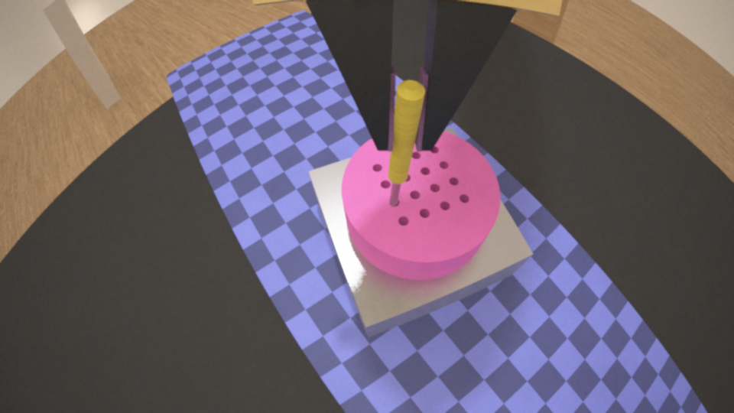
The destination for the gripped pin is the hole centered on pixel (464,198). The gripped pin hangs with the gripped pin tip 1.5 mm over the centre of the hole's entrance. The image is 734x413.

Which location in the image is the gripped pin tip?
(392, 206)
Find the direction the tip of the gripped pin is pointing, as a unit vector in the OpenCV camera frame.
[0.00, 0.40, 0.92]
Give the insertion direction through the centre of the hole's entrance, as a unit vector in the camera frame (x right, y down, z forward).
[0.03, 0.50, 0.86]
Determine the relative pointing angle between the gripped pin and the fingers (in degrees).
23
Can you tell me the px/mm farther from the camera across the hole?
1.5
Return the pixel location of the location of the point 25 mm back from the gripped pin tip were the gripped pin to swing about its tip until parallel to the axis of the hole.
(394, 179)
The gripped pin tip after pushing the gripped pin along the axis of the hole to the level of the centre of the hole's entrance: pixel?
(392, 208)
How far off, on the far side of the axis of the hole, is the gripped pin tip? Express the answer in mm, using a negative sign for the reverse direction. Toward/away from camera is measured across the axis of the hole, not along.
-16.6
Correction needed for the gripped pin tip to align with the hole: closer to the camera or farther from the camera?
Farther
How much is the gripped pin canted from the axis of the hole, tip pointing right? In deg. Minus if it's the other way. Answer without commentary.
-4
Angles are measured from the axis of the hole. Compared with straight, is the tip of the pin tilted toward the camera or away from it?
The tip is tilted 6° away from the camera.
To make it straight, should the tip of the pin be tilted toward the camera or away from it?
The tip should be tilted 6° toward the camera.
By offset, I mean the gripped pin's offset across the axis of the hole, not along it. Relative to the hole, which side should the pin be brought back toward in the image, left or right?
Right
